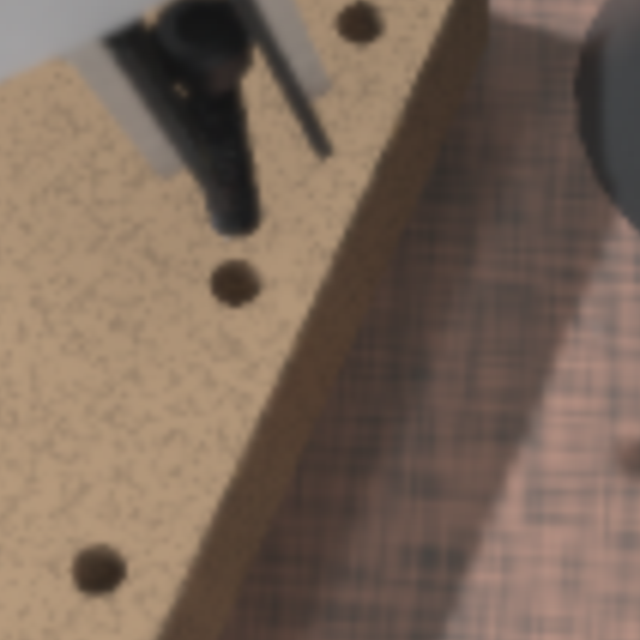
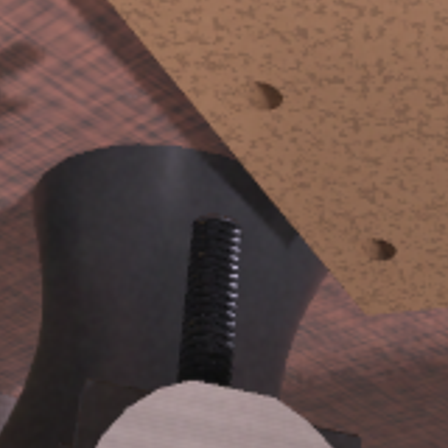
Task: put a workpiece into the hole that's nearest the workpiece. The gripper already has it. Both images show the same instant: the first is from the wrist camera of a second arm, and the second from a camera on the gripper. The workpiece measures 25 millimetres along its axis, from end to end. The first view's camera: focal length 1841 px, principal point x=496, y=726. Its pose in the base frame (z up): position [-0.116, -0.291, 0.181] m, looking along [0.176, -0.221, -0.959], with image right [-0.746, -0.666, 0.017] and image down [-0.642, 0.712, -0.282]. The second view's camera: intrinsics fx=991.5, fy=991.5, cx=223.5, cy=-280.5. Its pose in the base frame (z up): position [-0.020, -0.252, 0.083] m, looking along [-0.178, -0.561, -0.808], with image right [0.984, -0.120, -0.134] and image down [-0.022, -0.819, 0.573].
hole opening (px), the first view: x=236, y=283
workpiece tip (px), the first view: x=236, y=218
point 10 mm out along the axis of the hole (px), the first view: x=223, y=228
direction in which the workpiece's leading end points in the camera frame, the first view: [-0.02, 0.35, 0.94]
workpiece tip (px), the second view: x=217, y=225
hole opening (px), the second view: x=258, y=96
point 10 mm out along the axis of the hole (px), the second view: x=247, y=184
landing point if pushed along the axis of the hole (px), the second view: x=235, y=95
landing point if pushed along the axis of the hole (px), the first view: x=253, y=298

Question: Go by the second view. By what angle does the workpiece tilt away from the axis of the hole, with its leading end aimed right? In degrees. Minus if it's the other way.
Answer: -3

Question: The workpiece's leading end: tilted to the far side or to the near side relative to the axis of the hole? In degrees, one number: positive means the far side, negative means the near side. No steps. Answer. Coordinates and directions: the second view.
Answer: -3

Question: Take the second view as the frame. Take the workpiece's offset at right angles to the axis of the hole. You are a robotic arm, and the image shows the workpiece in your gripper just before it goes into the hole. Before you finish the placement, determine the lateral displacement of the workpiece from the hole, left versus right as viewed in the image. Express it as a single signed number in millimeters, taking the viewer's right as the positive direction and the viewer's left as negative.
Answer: -2.4 mm

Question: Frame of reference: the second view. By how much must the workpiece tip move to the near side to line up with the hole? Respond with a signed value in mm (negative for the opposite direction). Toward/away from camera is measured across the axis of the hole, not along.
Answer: 0.4
